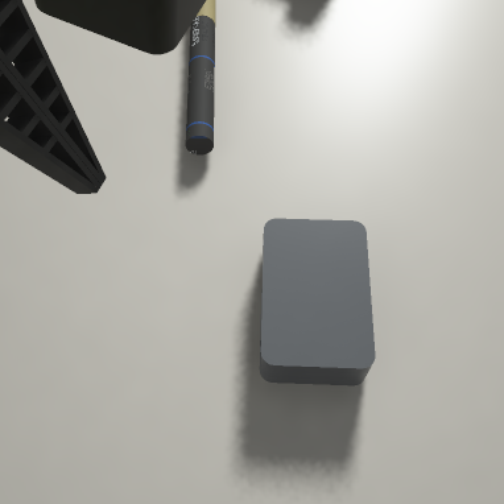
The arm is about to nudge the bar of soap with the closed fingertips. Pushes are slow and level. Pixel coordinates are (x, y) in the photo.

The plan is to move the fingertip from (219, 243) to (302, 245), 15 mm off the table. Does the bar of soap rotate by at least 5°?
Yes

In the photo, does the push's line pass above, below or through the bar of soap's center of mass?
Above it

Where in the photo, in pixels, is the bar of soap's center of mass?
(313, 299)

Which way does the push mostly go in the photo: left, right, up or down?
right
